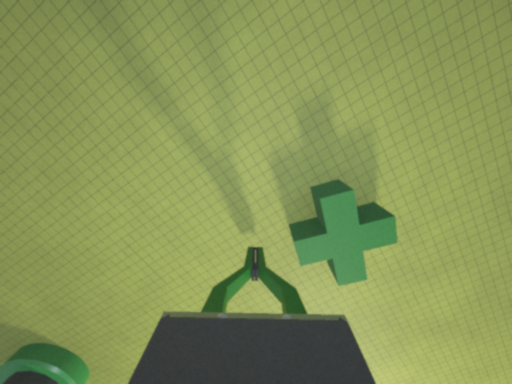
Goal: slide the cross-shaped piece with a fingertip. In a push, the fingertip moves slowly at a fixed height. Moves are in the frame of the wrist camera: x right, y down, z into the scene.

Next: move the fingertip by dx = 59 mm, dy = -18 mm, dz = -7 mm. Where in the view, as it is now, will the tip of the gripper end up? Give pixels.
[323, 233]

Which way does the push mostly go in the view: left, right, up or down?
right

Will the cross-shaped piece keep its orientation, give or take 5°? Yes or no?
Yes

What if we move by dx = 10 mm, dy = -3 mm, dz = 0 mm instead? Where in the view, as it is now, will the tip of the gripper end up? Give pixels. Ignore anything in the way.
[266, 248]

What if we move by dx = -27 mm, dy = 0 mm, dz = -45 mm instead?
[214, 272]
